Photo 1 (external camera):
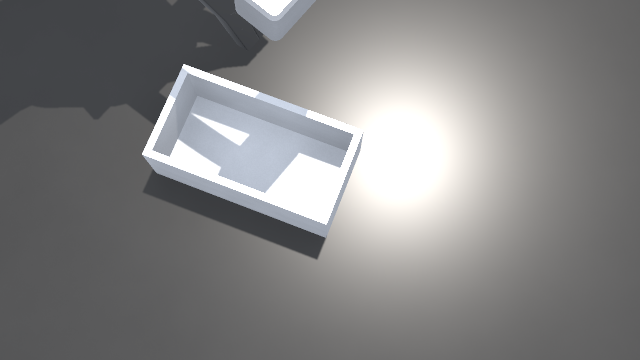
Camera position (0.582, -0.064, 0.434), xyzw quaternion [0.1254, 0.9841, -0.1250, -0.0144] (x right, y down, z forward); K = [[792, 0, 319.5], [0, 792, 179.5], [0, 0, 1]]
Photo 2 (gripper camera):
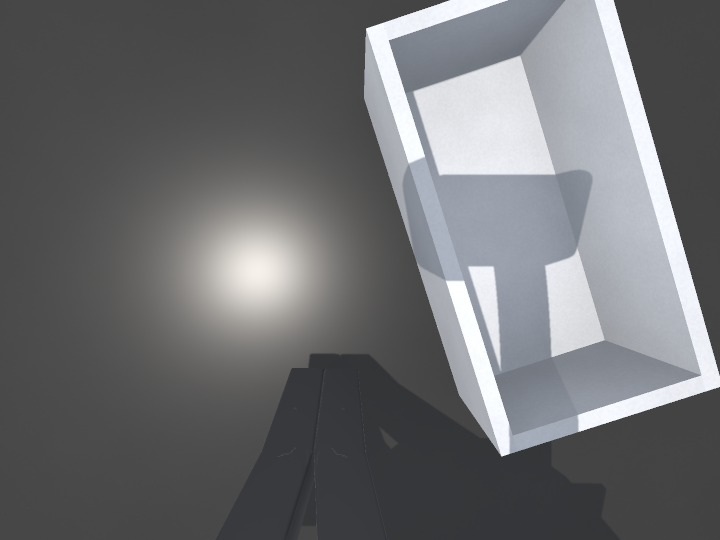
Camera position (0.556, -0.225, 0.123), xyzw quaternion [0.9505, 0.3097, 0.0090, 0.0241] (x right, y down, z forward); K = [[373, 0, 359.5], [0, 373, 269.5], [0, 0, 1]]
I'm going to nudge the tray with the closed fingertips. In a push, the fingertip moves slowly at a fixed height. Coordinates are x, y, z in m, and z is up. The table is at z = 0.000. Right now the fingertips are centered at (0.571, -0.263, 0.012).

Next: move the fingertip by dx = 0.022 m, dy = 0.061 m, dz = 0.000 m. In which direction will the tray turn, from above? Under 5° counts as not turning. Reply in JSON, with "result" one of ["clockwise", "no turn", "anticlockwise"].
{"result": "anticlockwise"}

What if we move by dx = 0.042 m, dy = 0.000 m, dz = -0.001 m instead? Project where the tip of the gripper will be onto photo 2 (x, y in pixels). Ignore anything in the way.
(435, 458)

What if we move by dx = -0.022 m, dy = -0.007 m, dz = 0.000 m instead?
(253, 357)

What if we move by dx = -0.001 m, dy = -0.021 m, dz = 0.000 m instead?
(281, 432)
